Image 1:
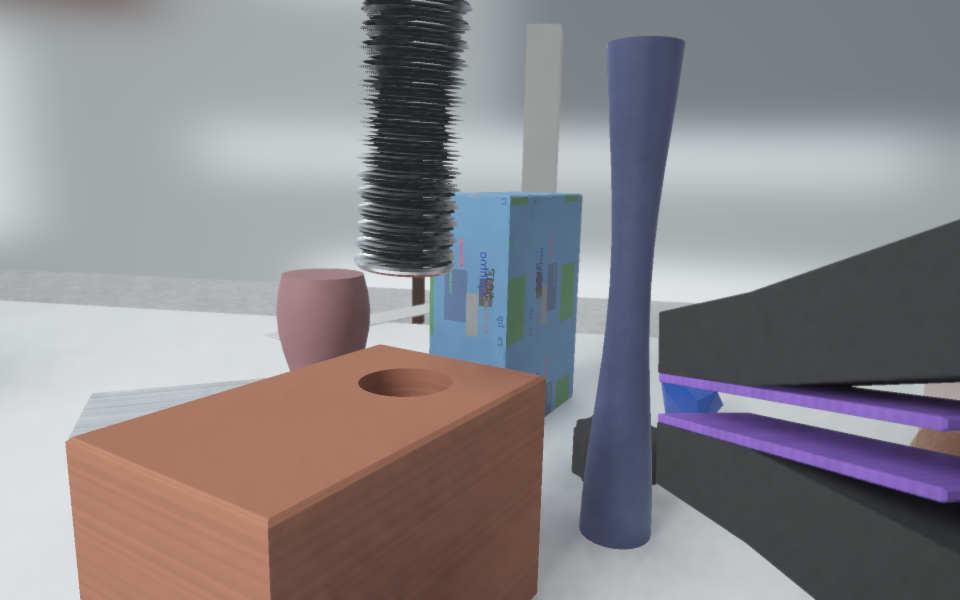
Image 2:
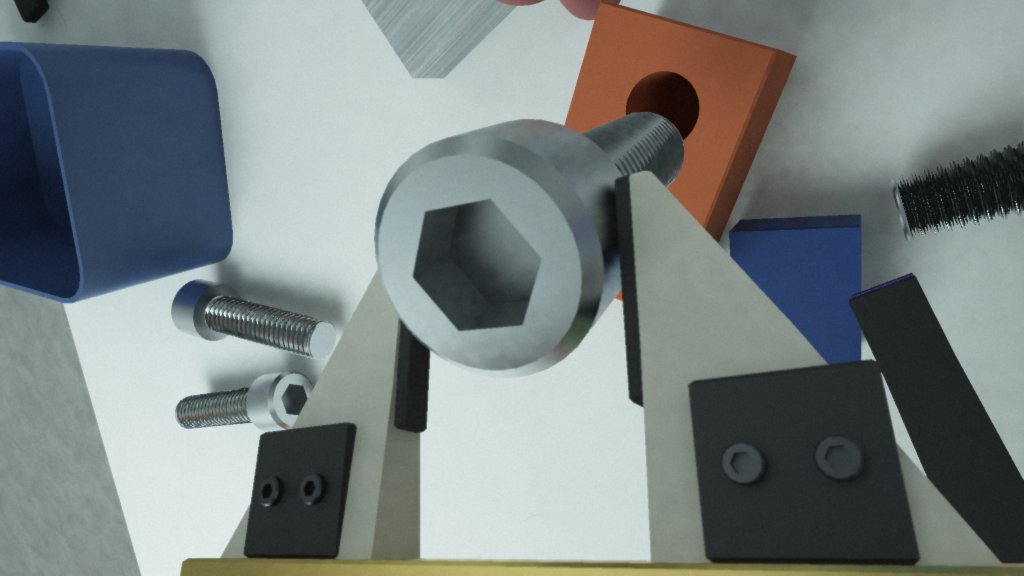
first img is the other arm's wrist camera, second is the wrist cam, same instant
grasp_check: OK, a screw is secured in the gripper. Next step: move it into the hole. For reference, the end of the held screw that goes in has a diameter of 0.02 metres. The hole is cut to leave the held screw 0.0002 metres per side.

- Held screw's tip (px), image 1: (404, 266)
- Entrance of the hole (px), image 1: (405, 381)
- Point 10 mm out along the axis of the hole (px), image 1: (405, 336)
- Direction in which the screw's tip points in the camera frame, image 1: [-0.07, 0.97, 0.25]
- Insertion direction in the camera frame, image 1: [-0.02, 0.98, 0.18]
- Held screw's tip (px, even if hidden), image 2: (644, 152)
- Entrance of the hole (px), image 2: (661, 110)
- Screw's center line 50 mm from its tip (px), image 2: (580, 195)
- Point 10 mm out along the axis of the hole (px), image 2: (651, 111)
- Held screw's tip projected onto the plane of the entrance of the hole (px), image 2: (671, 144)
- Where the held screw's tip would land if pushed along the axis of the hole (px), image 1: (404, 395)

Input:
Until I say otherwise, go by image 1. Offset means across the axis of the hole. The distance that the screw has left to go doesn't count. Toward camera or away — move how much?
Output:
9.5 mm away from the camera.

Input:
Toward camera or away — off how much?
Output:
9.5 mm toward the camera.

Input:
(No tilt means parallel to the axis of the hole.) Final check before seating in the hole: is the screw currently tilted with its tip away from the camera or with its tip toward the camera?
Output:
It is tilted with its tip 4° away from the camera.

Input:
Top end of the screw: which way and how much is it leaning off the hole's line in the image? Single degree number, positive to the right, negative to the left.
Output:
2°

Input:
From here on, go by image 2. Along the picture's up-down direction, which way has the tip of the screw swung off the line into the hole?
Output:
Upward

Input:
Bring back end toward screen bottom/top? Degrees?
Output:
Toward screen top, 3°

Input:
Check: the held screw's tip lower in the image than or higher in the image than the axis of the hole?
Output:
Lower

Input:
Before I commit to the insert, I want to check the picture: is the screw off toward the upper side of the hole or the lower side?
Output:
It's off toward the lower side in the picture.
